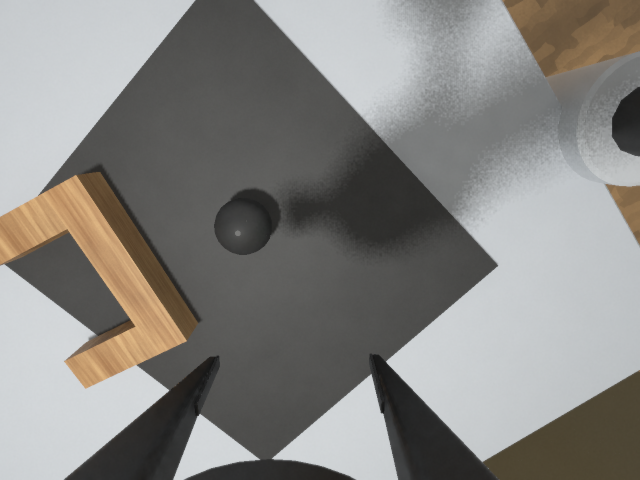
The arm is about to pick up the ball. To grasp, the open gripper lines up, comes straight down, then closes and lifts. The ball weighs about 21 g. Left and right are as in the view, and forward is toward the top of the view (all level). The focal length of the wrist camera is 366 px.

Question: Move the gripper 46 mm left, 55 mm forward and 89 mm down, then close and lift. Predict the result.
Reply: The fingers miss it, and close on air.
